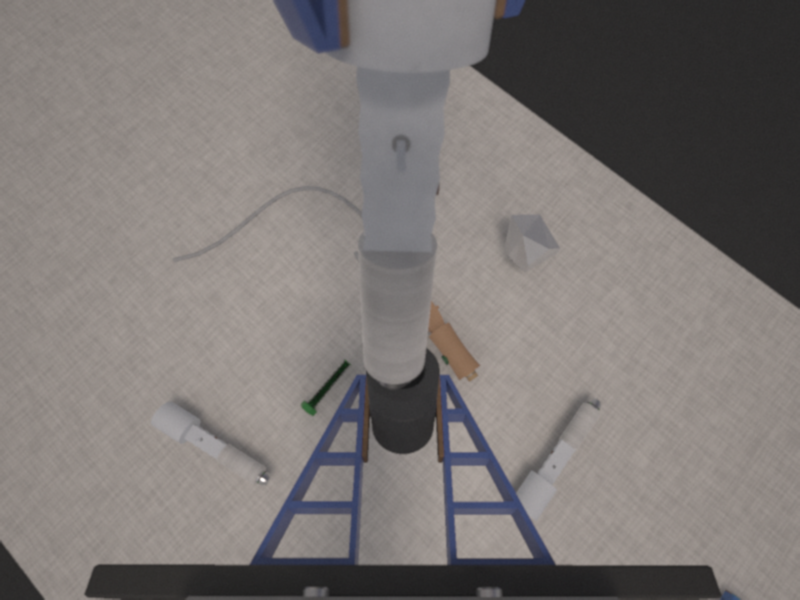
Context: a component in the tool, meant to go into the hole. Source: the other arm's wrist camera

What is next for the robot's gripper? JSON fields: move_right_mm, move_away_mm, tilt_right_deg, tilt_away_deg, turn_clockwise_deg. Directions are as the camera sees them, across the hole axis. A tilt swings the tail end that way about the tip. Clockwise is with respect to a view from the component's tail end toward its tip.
{"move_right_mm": 2.4, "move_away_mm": 2.8, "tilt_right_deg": -2, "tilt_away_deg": -1, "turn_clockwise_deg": 0}
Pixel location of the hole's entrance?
(402, 369)
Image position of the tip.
(393, 378)
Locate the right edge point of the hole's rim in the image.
(425, 368)
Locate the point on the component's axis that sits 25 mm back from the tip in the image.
(395, 306)
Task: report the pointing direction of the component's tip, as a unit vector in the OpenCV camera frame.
[-0.03, 0.70, 0.71]
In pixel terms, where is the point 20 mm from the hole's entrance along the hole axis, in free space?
(403, 314)
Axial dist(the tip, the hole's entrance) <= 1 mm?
Yes
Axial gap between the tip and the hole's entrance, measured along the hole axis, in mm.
0 mm
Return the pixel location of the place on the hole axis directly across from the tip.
(402, 368)
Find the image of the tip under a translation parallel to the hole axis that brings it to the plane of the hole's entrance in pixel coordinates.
(393, 378)
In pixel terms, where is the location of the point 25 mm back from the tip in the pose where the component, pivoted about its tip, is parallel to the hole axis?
(391, 307)
